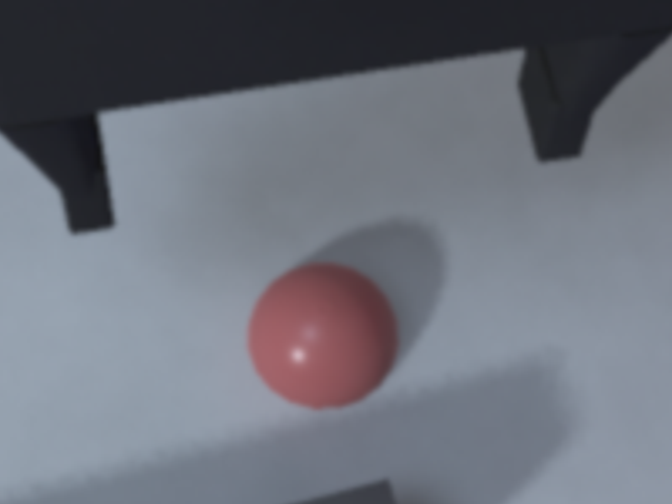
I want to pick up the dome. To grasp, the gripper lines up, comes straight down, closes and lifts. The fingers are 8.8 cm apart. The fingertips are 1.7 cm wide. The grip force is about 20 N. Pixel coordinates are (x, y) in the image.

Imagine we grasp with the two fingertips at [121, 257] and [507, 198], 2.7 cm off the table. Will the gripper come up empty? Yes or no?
Yes
